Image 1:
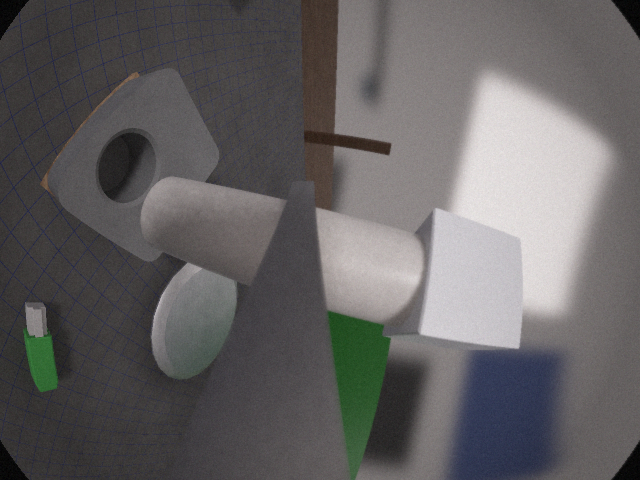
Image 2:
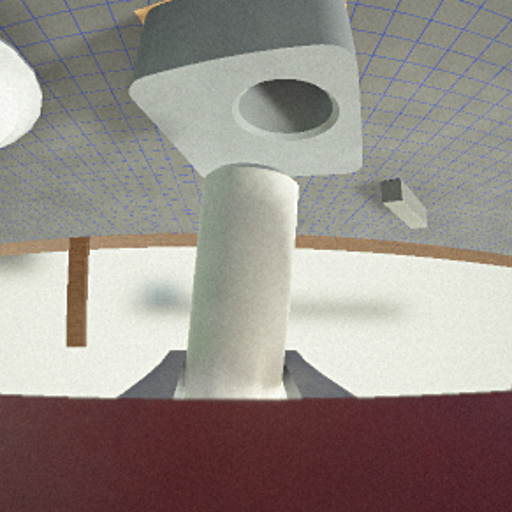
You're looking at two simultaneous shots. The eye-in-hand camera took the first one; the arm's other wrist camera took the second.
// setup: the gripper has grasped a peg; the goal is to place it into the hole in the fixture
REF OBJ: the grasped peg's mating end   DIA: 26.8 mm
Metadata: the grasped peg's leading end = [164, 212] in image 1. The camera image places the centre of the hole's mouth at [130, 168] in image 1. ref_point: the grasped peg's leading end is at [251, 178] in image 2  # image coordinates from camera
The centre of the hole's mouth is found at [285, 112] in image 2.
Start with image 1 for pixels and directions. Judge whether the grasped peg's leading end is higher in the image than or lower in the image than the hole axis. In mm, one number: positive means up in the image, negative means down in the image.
-11.9
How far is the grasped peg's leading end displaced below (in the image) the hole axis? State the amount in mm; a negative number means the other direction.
+11.9
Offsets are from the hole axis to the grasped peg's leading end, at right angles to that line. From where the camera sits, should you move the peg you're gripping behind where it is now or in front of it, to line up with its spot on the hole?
In front
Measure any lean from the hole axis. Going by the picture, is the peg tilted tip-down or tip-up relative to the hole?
tip-down
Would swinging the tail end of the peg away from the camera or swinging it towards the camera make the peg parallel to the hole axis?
Towards
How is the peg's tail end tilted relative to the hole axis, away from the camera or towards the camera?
Away
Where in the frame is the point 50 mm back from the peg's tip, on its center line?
[290, 249]
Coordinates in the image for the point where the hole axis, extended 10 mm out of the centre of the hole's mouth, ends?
[140, 171]
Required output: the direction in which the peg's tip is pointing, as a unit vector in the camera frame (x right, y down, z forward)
[-0.96, -0.26, 0.11]
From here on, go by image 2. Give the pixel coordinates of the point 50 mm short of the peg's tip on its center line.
[235, 353]
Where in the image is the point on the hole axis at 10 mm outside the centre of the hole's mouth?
[286, 136]
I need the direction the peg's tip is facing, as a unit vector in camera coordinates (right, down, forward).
[0.09, -0.99, -0.07]
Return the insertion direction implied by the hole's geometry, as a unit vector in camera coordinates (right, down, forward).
[0.04, -1.00, 0.05]
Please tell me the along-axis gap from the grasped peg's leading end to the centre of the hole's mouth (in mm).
29.8 mm
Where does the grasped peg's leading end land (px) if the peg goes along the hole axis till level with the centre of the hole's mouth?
[253, 99]
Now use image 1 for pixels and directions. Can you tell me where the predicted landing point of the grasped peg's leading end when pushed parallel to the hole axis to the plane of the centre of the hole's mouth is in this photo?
[129, 197]
